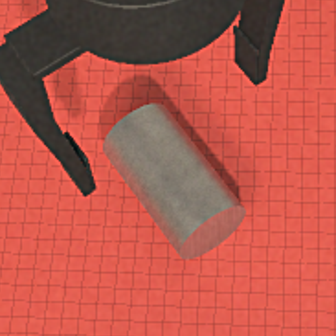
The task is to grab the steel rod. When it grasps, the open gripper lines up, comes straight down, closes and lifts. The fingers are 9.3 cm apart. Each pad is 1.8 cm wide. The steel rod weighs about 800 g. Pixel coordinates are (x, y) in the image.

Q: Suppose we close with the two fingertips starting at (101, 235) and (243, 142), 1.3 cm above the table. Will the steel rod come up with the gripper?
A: Yes
